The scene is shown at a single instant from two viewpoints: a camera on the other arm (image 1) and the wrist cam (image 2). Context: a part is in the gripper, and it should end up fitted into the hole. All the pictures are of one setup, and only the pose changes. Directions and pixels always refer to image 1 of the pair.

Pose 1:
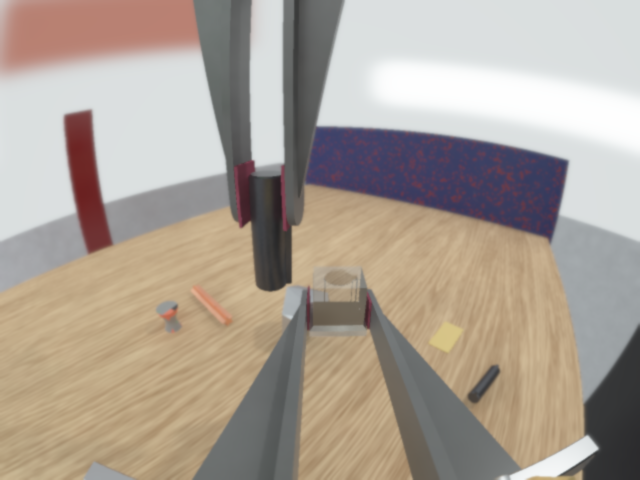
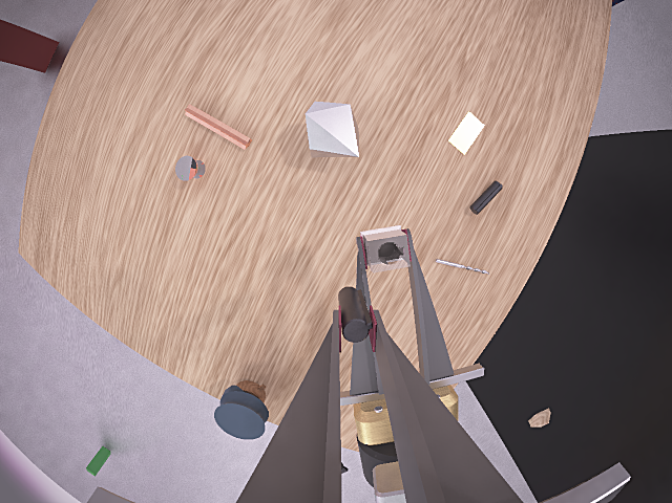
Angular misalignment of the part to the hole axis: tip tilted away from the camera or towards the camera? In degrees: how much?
Away, 1°
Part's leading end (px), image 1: [271, 283]

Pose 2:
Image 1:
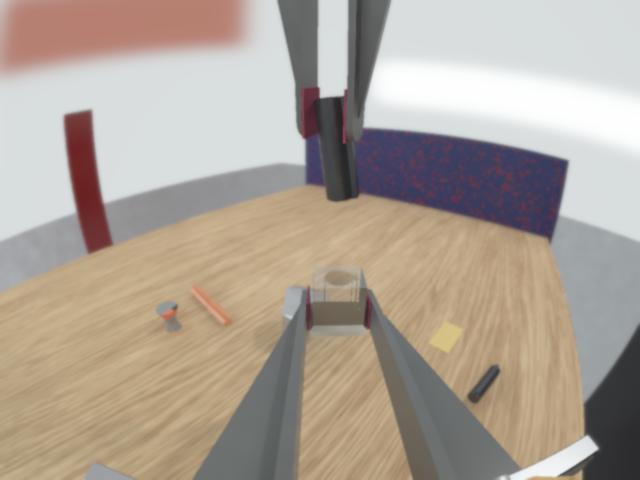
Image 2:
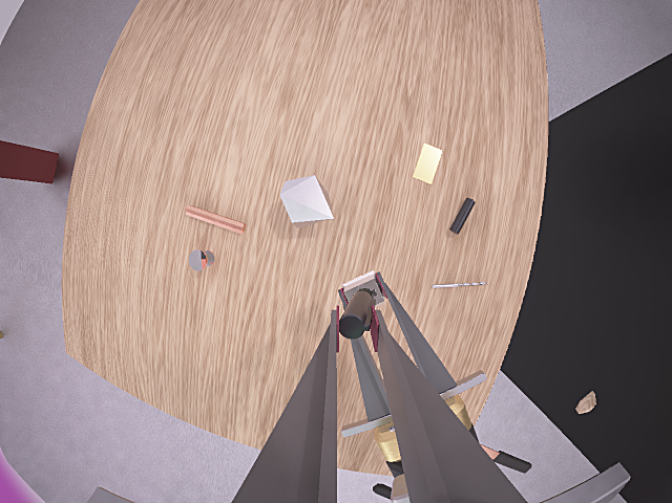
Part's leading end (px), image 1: [340, 198]

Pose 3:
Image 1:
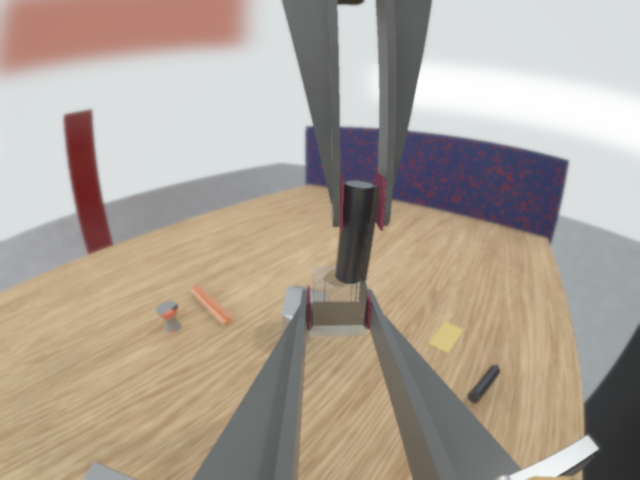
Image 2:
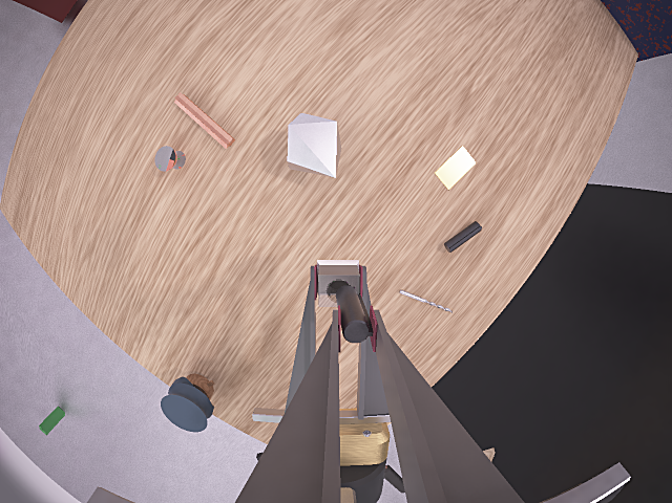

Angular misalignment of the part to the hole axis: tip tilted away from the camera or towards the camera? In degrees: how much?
Away, 1°
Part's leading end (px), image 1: [348, 277]

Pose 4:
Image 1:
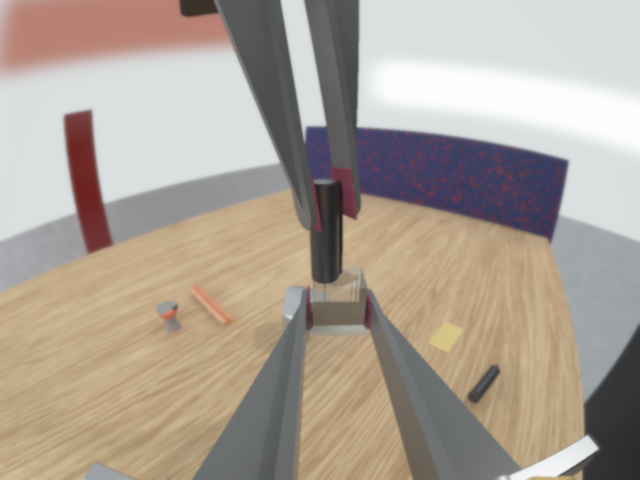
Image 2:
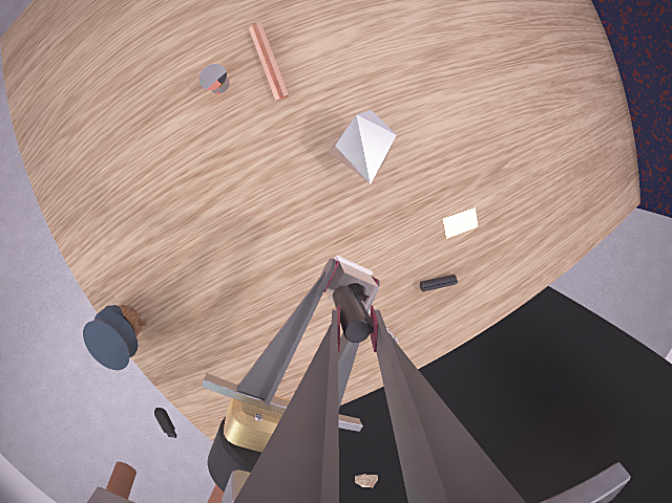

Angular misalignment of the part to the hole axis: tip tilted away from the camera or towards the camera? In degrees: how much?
Towards, 2°
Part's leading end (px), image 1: [325, 277]

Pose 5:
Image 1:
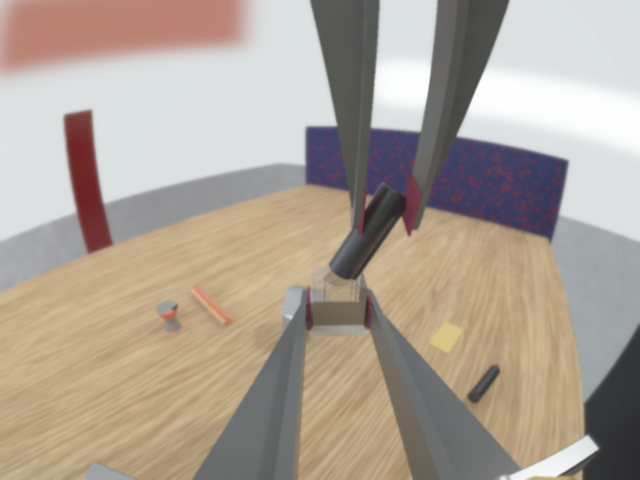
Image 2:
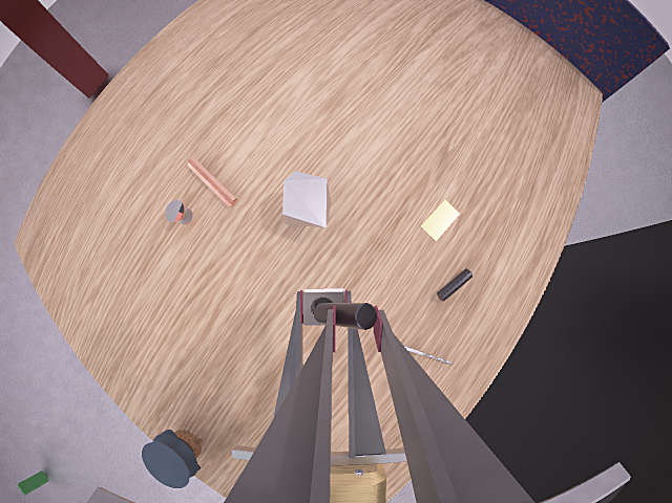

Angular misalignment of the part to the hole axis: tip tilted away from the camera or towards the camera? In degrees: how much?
Towards, 5°
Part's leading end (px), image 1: [339, 271]
